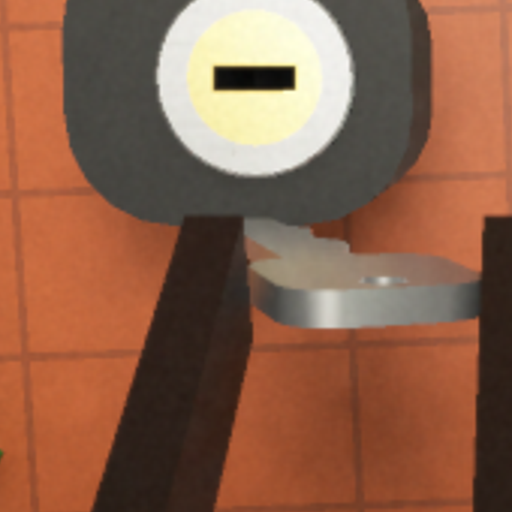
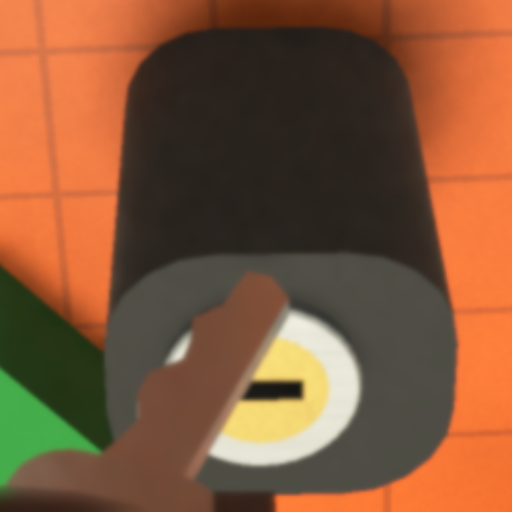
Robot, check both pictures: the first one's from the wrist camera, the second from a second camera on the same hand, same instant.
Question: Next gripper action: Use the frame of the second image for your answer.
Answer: Swing the gripped key's back end 21° right and 5° farther from the camera, pivoting on its tip. Shift the gripped key 15.8 mm farther from the camera. Then slide it straight in.
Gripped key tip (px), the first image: [257, 228]
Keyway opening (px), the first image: [254, 78]
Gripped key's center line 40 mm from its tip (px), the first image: [364, 288]
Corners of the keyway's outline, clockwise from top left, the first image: [211, 65], [296, 64], [296, 90], [212, 91]
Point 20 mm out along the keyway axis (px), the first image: [224, 76]
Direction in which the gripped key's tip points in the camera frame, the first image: [-0.36, -0.15, 0.92]
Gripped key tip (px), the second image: [259, 283]
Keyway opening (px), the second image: [261, 390]
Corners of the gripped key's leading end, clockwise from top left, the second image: [247, 271], [271, 276], [270, 294], [247, 289]
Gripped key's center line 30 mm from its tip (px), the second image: [141, 469]
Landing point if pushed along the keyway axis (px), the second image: [258, 268]
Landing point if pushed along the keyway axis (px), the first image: [260, 226]

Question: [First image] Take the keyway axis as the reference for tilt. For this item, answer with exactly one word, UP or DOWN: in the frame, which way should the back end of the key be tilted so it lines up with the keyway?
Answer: UP
